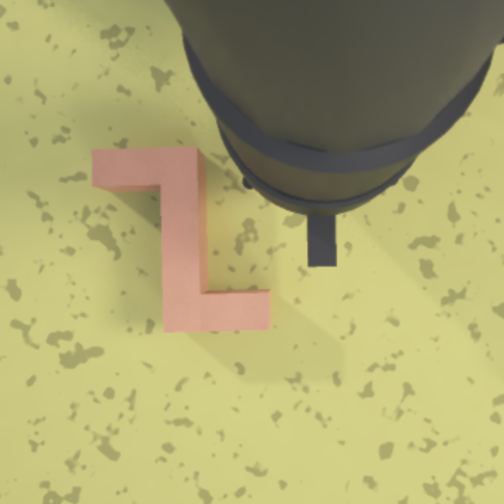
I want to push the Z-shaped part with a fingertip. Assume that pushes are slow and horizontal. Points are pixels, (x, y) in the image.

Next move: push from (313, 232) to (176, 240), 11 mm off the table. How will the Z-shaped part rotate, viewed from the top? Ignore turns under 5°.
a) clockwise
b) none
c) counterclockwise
b
